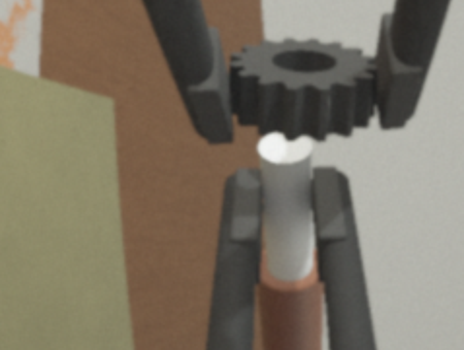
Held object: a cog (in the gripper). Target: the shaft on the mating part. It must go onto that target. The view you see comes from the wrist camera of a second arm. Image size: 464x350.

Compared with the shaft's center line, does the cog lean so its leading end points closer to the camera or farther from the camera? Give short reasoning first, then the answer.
If it were straight, the cog would be seen about 57° from end-on
It's seen about 66° from end-on
Its back end leans 66 - 57 = 9° farther from the camera, so its leading end points closer to the camera
Answer: closer
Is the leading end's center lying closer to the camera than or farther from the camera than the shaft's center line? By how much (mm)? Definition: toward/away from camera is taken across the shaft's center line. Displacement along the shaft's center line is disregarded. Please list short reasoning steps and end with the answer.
Leading end at (302, 109), shaft at (285, 146)
Gap along the axis ≈ 11.5 mm
Pushed straight on, it lands at (302, 146)
Its miss has a component of 0.3 px closer to the camera
Scale that way ≈ 2.34 px/mm
Offset = 0.3 / 2.34 = 0.1 mm
Answer: 0.1 mm closer
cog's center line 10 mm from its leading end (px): (303, 70)
